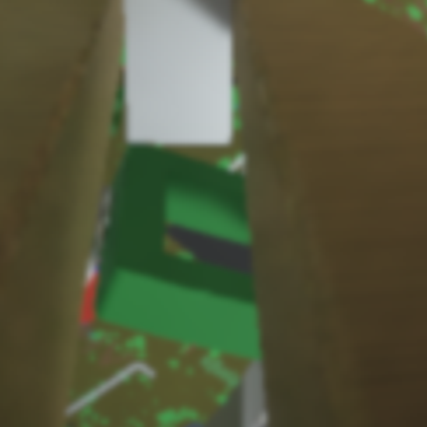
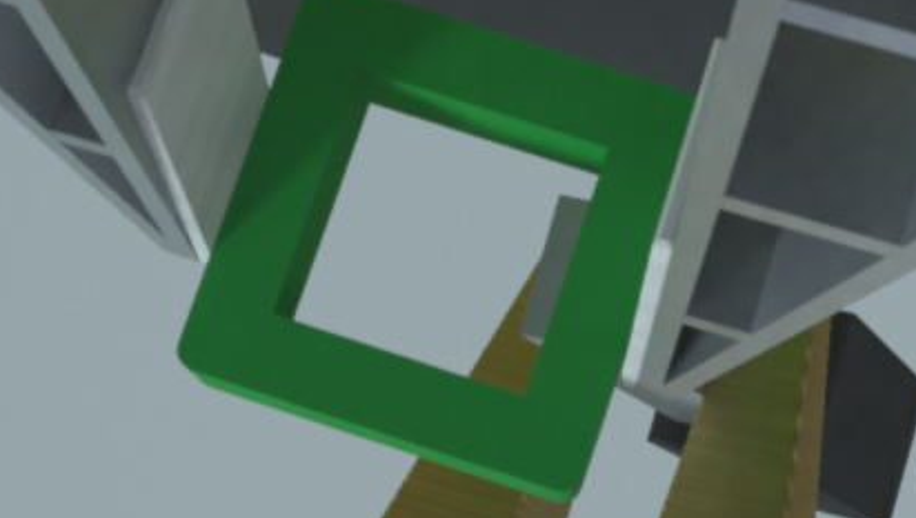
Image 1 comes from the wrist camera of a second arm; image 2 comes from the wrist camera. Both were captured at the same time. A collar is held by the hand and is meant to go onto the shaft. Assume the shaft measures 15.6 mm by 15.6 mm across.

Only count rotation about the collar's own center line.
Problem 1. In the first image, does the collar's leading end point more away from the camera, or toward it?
toward
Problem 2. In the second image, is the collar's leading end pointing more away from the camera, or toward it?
away
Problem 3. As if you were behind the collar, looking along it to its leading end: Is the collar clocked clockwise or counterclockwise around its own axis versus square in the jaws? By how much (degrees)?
clockwise, 1.6 deg
